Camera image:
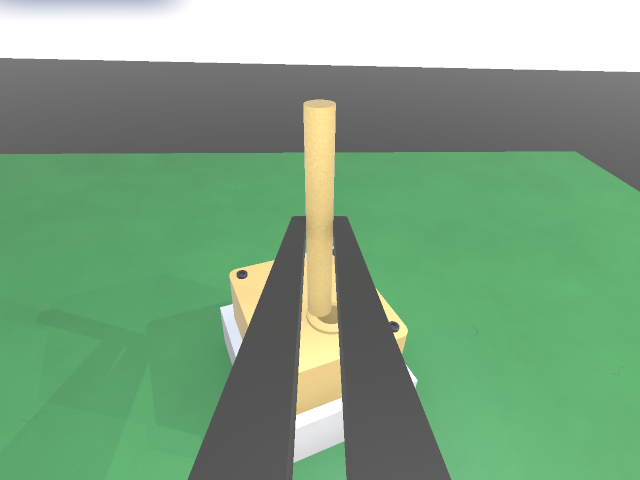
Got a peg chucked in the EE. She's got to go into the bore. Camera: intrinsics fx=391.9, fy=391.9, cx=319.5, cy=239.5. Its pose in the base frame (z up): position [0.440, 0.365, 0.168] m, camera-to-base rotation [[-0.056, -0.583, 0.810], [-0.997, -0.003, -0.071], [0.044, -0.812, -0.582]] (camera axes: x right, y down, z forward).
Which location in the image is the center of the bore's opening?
(330, 312)
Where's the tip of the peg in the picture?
(319, 308)
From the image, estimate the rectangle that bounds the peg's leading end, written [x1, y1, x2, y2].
[307, 300, 331, 316]
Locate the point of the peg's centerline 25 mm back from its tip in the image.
(319, 259)
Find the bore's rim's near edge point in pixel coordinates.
(330, 322)
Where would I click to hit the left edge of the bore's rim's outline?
(317, 311)
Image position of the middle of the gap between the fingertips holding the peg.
(319, 222)
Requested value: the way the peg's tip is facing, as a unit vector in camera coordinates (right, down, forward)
[0.00, 0.84, 0.55]
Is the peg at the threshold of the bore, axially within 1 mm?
Yes
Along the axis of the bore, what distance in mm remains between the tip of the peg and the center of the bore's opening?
0.4 mm
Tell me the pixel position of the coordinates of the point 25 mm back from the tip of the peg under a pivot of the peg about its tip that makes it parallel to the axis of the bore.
(322, 260)
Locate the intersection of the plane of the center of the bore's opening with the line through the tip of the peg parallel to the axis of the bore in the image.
(319, 309)
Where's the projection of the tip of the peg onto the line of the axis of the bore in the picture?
(330, 311)
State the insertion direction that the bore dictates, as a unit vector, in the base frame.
[0.00, 0.00, -1.00]
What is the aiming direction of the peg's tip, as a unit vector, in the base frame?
[-0.04, -0.04, -1.00]
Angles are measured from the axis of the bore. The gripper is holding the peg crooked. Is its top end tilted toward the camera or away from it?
away
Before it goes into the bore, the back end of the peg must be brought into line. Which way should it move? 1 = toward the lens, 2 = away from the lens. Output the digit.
1
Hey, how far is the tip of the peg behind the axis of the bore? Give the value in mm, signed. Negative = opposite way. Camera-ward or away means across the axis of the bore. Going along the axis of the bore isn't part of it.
1.4
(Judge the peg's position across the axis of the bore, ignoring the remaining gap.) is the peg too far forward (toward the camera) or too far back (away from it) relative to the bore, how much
too far back, 1.4 mm
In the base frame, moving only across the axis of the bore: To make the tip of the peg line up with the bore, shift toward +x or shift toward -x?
-x
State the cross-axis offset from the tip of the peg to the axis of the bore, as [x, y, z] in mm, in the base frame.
[-1.9, -4.4, 0.0]
